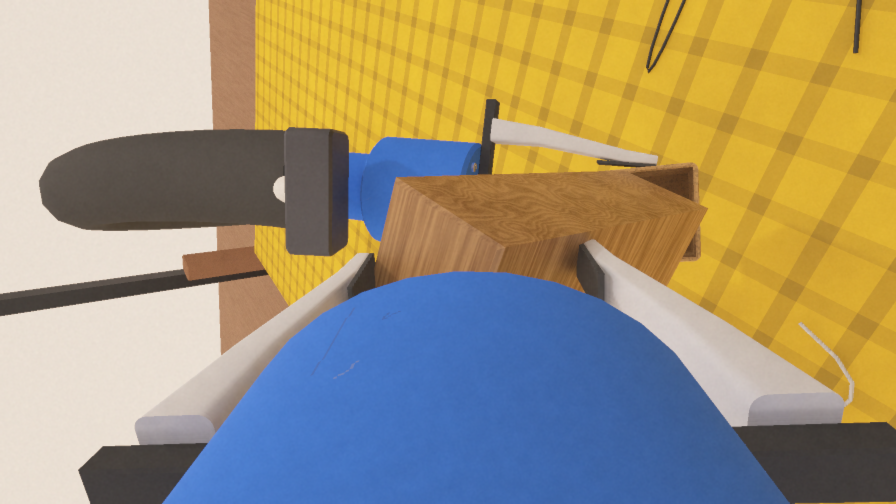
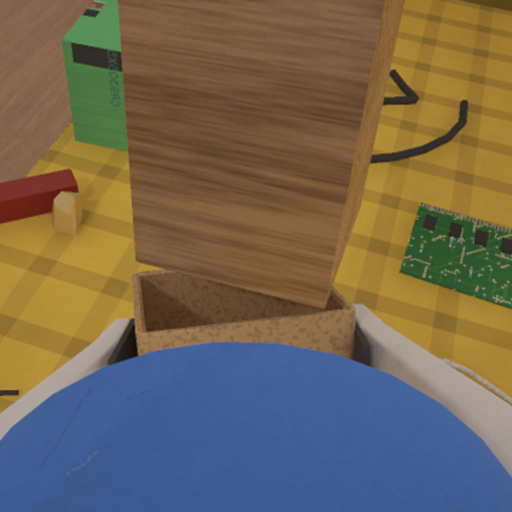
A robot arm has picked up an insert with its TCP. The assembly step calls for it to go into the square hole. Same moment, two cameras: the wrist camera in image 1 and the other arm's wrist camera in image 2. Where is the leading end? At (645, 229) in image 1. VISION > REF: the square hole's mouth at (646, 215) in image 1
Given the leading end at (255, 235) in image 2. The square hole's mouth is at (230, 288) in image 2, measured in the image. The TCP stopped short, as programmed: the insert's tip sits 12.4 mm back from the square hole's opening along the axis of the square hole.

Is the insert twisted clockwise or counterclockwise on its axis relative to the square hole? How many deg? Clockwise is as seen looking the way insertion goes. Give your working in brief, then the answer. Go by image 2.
Across its leading end, its midline runs from (177, 218) to (338, 254)
Matched to the square hole, that would run from (171, 241) to (336, 230)
So it's rolled about 29° clockwise
Answer: 29° clockwise

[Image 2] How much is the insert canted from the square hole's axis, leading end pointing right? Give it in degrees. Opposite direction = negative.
-6

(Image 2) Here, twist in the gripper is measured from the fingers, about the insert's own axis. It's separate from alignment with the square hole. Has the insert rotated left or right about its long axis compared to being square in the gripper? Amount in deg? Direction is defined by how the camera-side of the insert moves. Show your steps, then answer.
Across its leading end, its midline runs from (177, 218) to (338, 254)
Square in the fingers, that would run from (171, 239) to (337, 232)
So it's rolled about 27° left
Answer: 27° left

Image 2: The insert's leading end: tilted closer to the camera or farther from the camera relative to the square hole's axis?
Farther
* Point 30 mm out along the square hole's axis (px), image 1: (644, 216)
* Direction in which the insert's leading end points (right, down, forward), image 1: [0.70, -0.13, 0.70]
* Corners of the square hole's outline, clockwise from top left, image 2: (139, 273), (293, 257), (346, 307), (146, 330)
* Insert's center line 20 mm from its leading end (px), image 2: (262, 158)
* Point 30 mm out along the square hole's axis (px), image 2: (223, 161)
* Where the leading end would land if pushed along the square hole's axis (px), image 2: (257, 286)
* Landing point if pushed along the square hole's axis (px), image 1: (645, 228)
